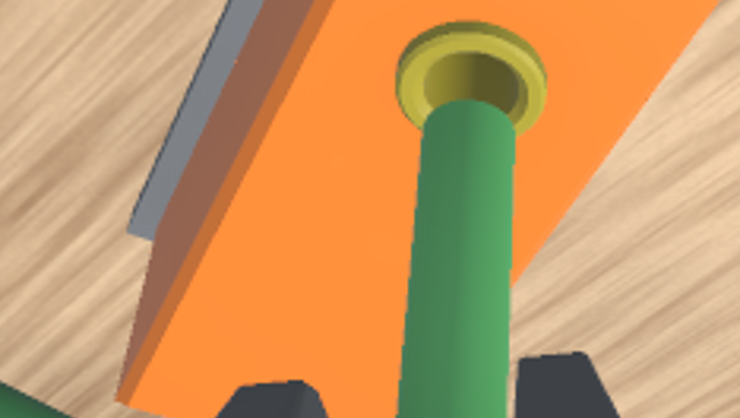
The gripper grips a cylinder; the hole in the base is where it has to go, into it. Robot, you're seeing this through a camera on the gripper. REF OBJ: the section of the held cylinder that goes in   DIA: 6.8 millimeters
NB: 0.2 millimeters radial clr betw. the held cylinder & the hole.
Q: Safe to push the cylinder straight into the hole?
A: Yes. It's lined up and straight, so push it straight in.
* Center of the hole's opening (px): [470, 95]
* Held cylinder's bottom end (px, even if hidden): [469, 128]
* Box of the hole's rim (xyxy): [422, 58, 519, 131]
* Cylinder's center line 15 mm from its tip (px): [460, 277]
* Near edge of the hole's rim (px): [473, 58]
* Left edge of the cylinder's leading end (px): [432, 125]
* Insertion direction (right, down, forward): [-0.06, -0.73, 0.68]
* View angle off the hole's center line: 41 deg
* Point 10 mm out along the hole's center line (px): [465, 187]
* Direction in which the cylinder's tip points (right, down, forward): [-0.06, -0.73, 0.68]
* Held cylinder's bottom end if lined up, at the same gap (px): [468, 129]
